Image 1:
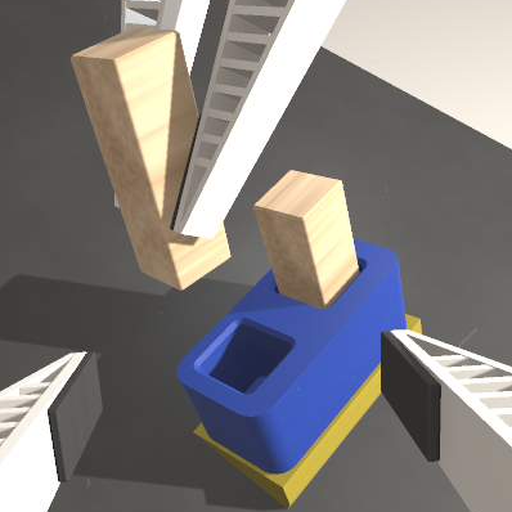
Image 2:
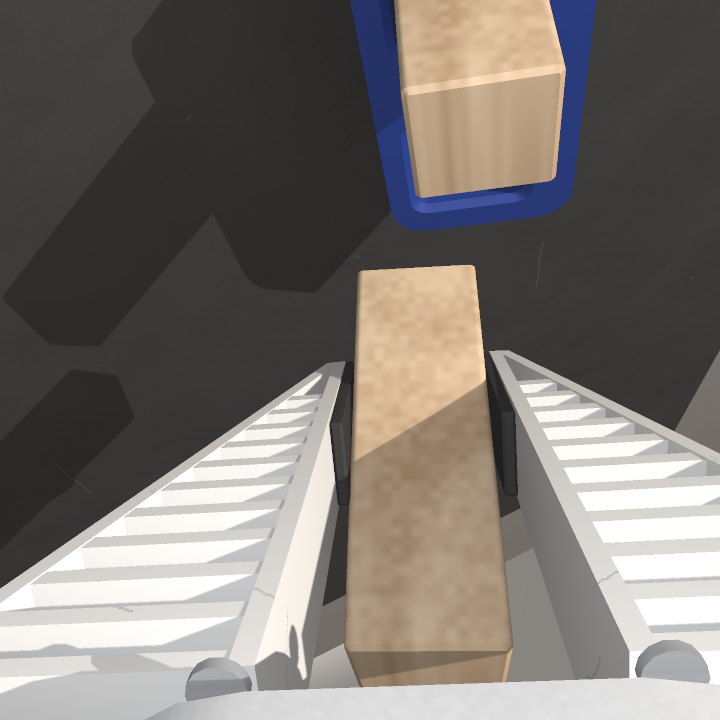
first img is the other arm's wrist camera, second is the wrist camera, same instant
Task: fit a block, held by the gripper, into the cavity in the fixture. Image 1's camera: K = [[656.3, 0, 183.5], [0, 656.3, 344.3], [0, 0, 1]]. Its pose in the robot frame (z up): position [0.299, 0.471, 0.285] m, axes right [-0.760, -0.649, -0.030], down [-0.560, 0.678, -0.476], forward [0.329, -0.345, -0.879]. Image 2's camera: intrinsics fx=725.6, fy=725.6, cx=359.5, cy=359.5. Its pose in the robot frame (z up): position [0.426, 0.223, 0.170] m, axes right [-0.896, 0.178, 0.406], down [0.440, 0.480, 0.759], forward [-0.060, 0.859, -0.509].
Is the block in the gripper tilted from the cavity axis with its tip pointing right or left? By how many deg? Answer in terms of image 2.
1 deg right
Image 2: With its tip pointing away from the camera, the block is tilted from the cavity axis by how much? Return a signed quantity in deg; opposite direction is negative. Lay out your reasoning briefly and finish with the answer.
If it were straight, the block would be seen about 56° from end-on
It's seen about 48° from end-on
Its tail end leans 56 - 48 = 8° toward the camera, so its tip points away from the camera
Final answer: 8
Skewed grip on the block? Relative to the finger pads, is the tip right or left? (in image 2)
Right
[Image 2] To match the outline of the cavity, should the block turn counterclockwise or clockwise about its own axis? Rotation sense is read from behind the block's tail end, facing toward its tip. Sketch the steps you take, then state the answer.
Across its tip, its midline runs from (366, 306) to (469, 301)
Matched to the cavity, that would run from (367, 309) to (469, 299)
So it's rolled about 4° clockwise
Final answer: Counterclockwise
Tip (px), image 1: (185, 265)
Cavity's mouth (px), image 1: (243, 354)
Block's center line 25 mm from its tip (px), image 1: (169, 207)
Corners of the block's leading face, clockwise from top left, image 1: (143, 272), (189, 242), (229, 258), (181, 290)
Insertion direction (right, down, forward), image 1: [0.32, 0.66, 0.68]
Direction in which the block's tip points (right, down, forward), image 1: [0.24, 0.76, 0.60]
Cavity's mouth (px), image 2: (469, 164)
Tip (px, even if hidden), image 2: (418, 304)
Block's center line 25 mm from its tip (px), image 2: (420, 391)
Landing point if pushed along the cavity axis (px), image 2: (408, 170)
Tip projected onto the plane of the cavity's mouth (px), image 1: (217, 339)
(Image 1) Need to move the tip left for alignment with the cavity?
No
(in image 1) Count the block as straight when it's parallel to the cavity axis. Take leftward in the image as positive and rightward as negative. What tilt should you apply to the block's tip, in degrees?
-6°
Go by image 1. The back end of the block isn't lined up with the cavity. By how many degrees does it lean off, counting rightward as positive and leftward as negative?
+6°
